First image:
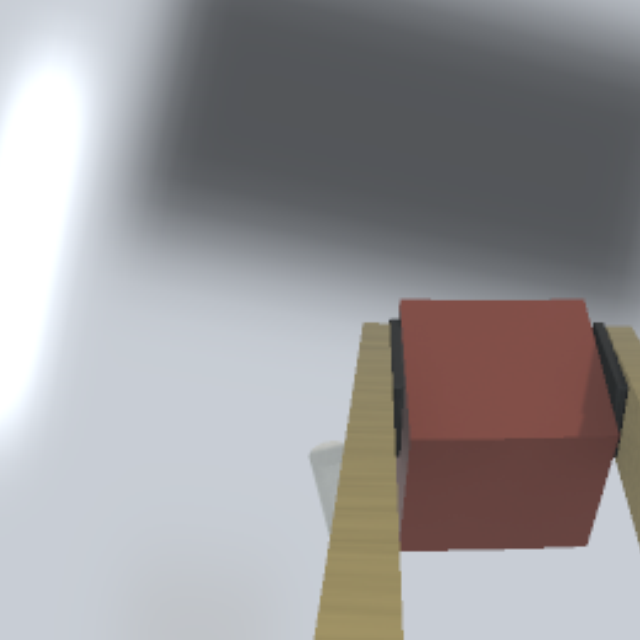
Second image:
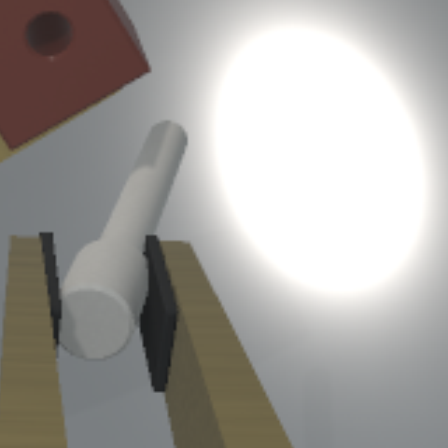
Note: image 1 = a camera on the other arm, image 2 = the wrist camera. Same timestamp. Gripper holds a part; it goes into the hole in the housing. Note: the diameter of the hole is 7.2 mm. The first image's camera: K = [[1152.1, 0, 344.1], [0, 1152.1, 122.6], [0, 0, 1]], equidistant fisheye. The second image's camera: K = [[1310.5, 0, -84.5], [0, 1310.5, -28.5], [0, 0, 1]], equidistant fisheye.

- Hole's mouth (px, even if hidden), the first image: [487, 469]
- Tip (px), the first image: [329, 453]
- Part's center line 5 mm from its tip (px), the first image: [335, 477]
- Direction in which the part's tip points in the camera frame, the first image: [-0.18, -0.92, -0.35]
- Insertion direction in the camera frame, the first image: [0.03, -0.84, -0.54]
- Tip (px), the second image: [167, 139]
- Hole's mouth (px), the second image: [49, 35]
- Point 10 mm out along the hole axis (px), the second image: [53, 57]
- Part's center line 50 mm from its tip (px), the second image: [113, 271]
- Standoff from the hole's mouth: 5.2 mm
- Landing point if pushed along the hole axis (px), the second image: [163, 127]
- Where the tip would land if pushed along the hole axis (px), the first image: [330, 431]
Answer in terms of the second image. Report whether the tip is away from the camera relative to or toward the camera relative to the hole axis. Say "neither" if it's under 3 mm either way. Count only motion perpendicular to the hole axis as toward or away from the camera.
Away
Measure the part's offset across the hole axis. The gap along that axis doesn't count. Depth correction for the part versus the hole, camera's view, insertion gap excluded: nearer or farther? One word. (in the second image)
nearer
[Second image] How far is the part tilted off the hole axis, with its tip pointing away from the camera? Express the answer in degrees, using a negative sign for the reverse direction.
+9
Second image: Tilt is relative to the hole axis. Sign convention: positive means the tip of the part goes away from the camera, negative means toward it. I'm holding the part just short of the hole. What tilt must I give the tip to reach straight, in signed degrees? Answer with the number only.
-9
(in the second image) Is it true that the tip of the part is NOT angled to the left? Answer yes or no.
yes
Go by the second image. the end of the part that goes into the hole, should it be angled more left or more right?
left
